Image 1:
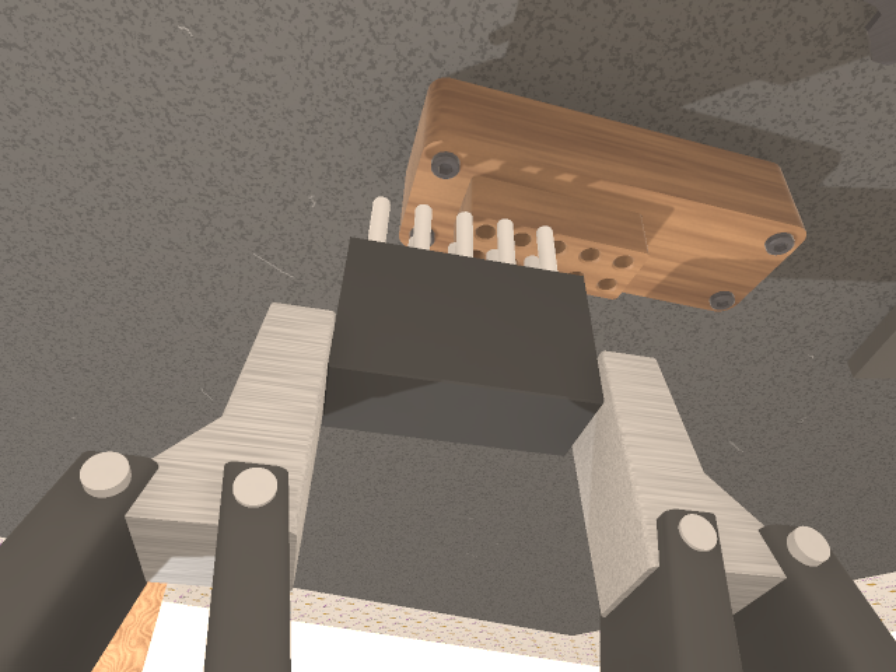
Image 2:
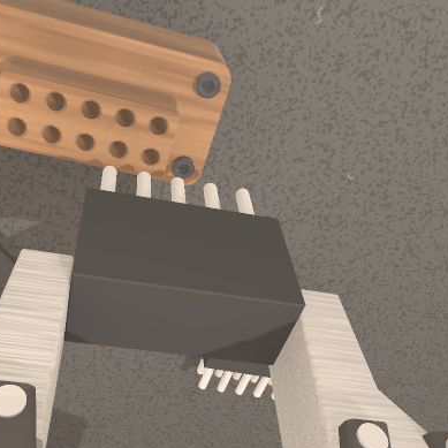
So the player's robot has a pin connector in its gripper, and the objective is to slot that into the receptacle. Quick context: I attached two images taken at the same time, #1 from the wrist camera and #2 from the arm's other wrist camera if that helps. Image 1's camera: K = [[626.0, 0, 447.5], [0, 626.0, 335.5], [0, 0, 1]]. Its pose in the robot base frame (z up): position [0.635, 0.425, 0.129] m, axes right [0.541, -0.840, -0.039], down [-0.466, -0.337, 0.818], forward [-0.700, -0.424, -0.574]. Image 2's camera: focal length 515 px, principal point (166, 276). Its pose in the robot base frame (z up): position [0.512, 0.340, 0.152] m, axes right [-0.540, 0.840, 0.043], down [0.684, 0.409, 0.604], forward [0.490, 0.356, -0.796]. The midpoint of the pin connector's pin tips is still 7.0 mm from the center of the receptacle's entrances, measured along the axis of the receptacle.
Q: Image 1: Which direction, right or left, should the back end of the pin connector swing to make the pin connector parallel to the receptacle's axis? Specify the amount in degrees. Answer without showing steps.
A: left, 1 degree

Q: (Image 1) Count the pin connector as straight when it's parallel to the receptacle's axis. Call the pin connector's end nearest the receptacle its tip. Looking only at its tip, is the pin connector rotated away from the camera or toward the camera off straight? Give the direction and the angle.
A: Away from the camera, 4°

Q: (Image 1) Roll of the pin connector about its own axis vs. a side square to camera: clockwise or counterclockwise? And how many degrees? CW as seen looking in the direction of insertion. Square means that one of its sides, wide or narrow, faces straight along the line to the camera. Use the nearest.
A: clockwise, 12 degrees

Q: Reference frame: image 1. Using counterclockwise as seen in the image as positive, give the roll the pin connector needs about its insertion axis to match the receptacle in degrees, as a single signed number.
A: -3

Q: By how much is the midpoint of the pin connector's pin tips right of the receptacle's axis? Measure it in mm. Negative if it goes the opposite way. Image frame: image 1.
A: -18

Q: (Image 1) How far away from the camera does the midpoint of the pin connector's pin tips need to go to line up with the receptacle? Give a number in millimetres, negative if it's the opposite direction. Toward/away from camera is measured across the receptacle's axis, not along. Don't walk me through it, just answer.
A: 17

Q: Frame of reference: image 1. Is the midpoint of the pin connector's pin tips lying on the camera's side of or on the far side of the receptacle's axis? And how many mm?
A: camera's side, 17 mm
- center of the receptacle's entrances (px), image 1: (549, 260)
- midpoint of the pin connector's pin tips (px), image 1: (460, 233)
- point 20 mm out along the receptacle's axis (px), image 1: (554, 334)
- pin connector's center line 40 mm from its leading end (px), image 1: (457, 404)
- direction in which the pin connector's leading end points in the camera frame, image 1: [0.02, -0.77, 0.63]
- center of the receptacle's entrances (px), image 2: (87, 127)
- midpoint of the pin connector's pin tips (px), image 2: (173, 197)
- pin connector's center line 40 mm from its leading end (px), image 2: (181, 316)
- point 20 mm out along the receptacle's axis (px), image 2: (79, 164)
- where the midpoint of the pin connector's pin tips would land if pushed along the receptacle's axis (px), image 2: (172, 183)
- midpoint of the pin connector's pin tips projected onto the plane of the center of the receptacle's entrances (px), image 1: (461, 208)

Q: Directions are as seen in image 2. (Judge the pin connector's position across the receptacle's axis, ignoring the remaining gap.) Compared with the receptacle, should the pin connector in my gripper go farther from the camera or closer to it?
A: It should go closer to the camera.

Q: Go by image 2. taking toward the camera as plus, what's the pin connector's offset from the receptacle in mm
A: -14 mm
